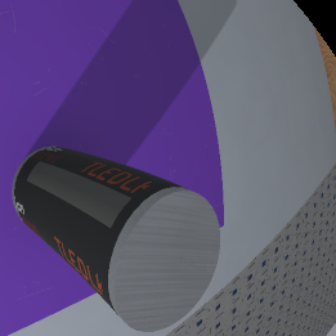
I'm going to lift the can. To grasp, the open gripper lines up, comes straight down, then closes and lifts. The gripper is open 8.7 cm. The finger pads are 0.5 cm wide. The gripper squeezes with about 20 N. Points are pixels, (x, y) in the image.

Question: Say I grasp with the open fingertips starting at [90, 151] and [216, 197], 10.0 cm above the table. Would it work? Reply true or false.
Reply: false
